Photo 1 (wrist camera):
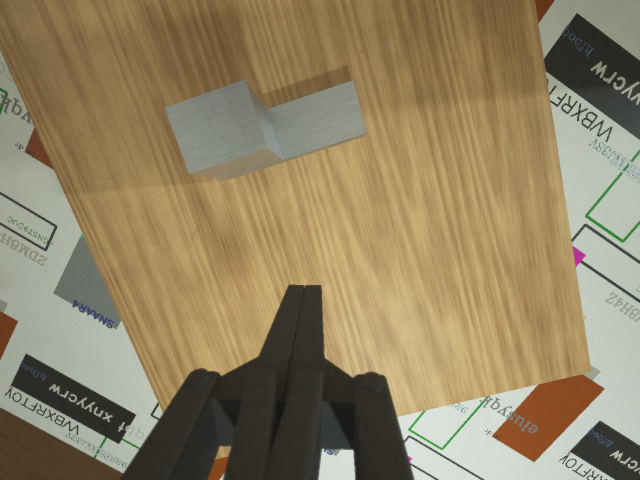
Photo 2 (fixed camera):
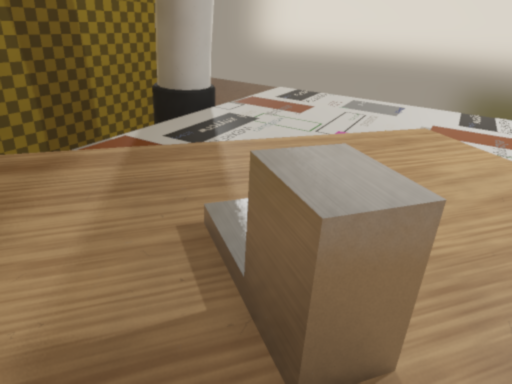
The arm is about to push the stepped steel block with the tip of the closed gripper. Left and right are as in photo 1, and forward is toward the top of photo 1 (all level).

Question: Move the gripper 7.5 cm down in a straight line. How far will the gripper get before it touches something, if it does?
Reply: All the way
